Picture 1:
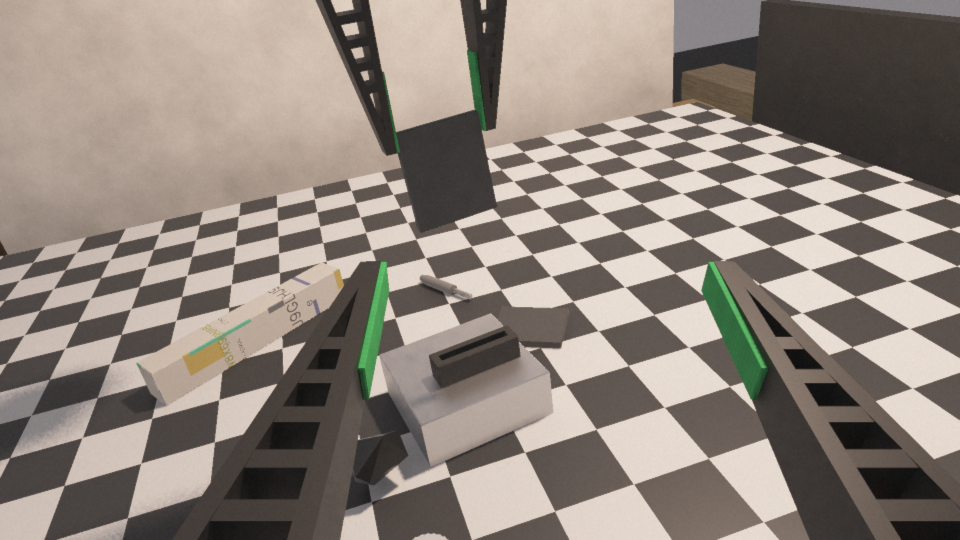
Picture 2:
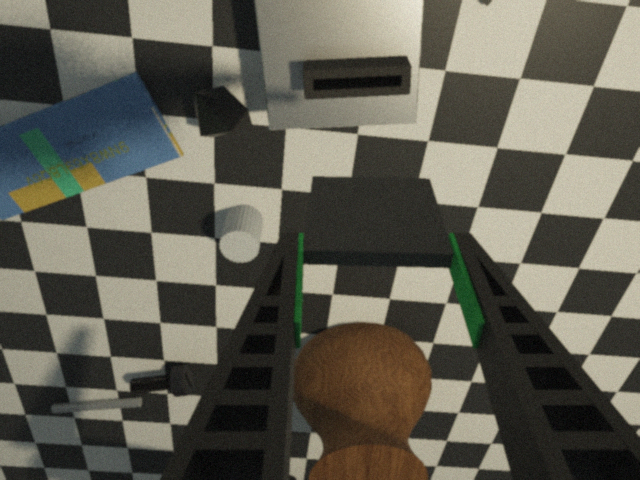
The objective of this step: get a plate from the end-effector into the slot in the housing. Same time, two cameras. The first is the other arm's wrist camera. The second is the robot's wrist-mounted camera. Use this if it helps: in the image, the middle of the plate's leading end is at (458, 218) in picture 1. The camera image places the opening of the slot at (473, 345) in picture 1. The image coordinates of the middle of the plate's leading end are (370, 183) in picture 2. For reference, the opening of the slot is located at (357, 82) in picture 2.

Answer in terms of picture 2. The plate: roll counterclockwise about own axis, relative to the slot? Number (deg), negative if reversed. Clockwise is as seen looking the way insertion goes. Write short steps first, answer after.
Across its leading end, its midline runs from (312, 182) to (429, 184)
Matched to the slot, that would run from (312, 184) to (429, 181)
So it's rolled about 3° clockwise
=> -3

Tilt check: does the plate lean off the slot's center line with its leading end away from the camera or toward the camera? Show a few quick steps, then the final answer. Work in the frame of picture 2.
Leading end at (370, 183)
30 mm back along its center line: (374, 228)
If it were straight, that would be at (378, 235)
The difference has a component of 7.4 px toward the camera
At about 2.84 px/mm, that's 7.4 / 2.84 = 2.6 mm
Its rear end leans asin(2.6 / 30) = 5° that way, so its leading end points away from the camera
=> away

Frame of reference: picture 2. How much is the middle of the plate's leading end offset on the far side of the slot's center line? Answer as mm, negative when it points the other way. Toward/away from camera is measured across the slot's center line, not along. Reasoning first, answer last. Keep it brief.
Picture 2: leading end at (370, 183), slot at (357, 82)
Picture 1: leading end at (458, 218), slot at (473, 345)
Let g be the gap along the axis, d the offset away from picture 2's camera, and s the offset to the right in picture 2
s ≈ -0.9 mm
In picture 2 it looks 32.5 mm out along the axis: 0.34 g + 0.94 d + 0.01 s = 32.5
In picture 1 it looks 58.9 mm out along the axis: 0.82 g - 0.51 d + 0.27 s = 58.9
Solving: g = 76.4 mm, d = 6.9 mm
=> 6.9
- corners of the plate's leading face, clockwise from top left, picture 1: (417, 230), (493, 205), (497, 207), (420, 233)
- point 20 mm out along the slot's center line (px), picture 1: (468, 313)
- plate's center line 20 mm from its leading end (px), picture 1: (448, 178)
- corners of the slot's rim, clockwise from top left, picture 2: (312, 79), (402, 74), (401, 86), (313, 90)
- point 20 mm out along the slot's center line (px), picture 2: (360, 99)
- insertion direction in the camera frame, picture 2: [0.00, -0.59, 0.81]
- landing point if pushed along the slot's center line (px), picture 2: (357, 97)
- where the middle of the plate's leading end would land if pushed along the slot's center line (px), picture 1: (479, 351)
